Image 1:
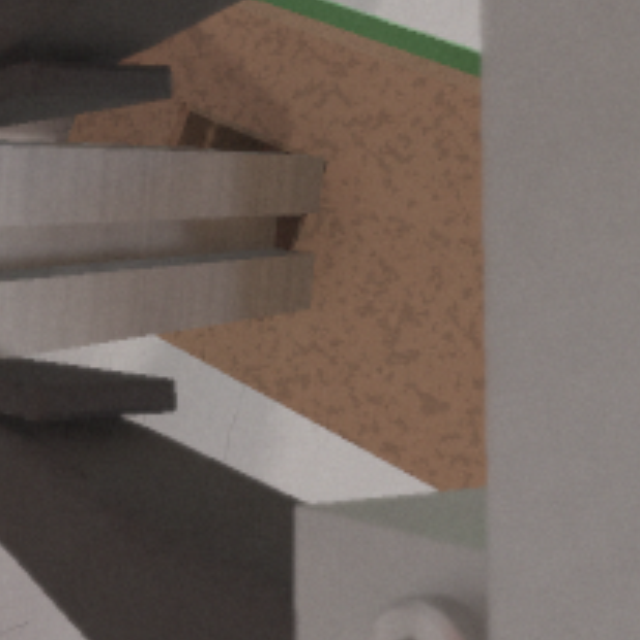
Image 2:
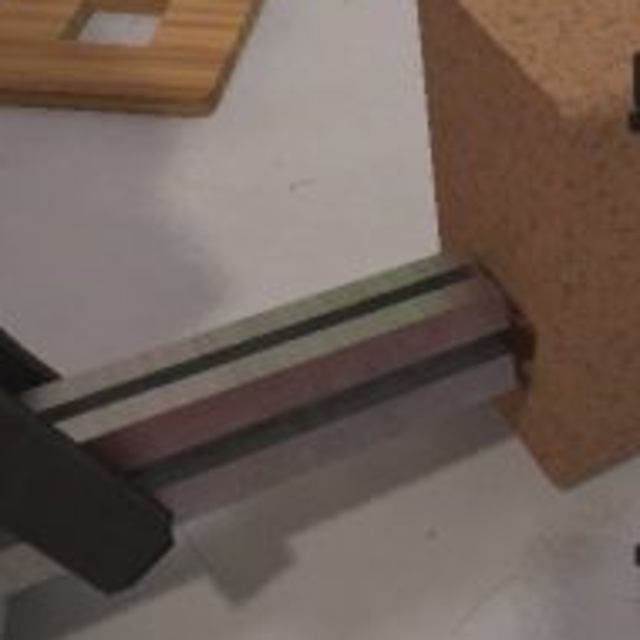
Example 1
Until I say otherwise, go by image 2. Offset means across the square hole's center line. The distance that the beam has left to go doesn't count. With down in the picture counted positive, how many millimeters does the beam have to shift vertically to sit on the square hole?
2.9 mm
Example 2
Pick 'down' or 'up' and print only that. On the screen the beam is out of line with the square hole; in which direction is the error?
up
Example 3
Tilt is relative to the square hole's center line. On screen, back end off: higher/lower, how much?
Higher, 2°
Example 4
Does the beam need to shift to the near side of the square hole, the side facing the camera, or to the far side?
far
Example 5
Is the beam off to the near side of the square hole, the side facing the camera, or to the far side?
near
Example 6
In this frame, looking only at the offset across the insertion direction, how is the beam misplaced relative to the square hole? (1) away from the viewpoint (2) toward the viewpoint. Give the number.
2
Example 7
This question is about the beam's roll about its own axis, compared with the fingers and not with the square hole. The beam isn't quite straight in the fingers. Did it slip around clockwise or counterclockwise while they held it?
It slipped around clockwise, 7 degrees.
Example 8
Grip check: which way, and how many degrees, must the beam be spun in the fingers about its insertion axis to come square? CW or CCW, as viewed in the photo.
CCW 7°
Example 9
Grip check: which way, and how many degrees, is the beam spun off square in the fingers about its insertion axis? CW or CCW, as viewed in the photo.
CW 7°
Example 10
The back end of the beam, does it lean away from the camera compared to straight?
No
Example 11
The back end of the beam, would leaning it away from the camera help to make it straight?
Yes
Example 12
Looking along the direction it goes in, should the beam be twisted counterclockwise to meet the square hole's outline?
No.
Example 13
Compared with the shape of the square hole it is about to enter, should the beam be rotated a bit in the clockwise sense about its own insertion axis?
Yes
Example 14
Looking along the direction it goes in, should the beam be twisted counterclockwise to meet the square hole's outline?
No.
